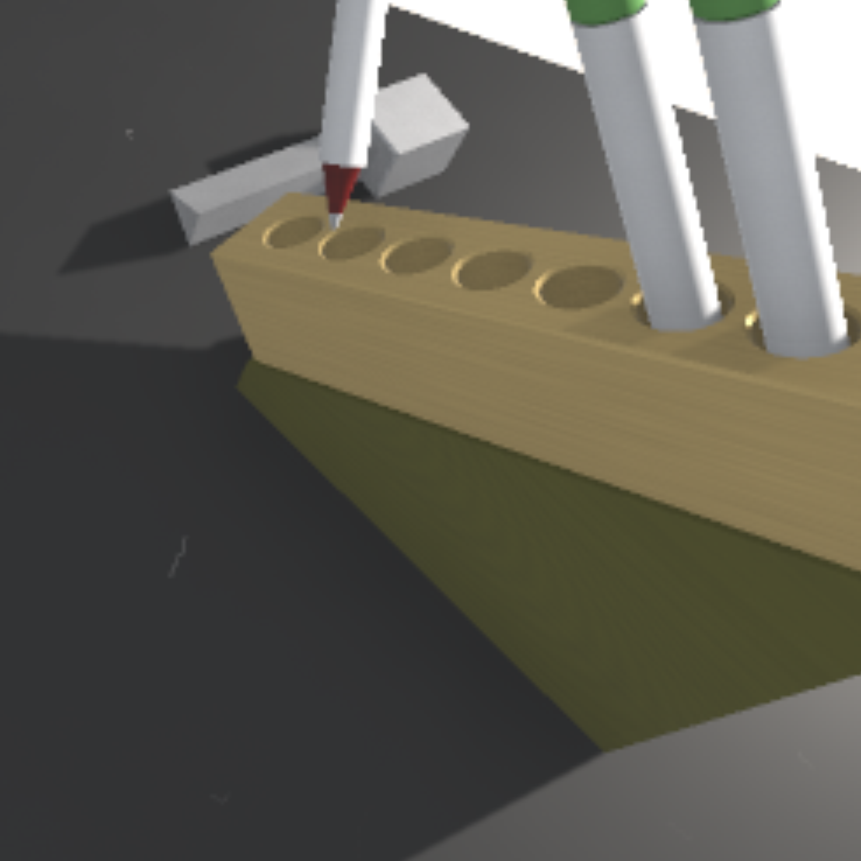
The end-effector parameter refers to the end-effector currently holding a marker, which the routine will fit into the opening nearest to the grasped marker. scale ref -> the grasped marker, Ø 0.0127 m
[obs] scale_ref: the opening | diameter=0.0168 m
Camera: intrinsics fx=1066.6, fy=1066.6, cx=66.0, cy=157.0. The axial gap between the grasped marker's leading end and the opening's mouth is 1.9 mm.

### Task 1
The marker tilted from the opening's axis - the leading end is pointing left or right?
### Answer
left
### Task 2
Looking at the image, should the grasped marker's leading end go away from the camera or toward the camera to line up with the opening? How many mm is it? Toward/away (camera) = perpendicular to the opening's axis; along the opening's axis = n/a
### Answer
toward, 5.9 mm
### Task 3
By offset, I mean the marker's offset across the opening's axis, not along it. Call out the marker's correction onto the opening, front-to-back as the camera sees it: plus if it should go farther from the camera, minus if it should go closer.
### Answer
-5.9 mm
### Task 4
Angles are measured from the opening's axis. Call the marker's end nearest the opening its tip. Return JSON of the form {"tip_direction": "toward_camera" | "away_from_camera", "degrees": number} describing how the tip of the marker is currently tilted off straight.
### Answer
{"tip_direction": "toward_camera", "degrees": 14}
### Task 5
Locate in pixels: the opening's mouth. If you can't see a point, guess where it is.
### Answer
(351, 241)
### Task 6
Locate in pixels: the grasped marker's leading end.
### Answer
(333, 229)
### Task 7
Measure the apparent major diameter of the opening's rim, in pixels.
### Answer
64 px
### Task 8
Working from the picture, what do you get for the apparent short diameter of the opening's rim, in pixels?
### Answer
30 px
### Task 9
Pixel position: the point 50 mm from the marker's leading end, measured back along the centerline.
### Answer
(356, 47)
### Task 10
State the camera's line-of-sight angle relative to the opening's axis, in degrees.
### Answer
61 deg
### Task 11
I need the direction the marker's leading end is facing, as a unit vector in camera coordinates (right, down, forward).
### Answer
[-0.08, 0.98, 0.17]
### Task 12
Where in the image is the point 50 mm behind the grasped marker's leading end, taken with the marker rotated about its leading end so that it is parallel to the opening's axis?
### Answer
(273, 68)
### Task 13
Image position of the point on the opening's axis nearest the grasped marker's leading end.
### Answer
(349, 235)
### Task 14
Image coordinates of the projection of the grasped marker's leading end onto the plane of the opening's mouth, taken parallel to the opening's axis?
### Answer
(335, 235)
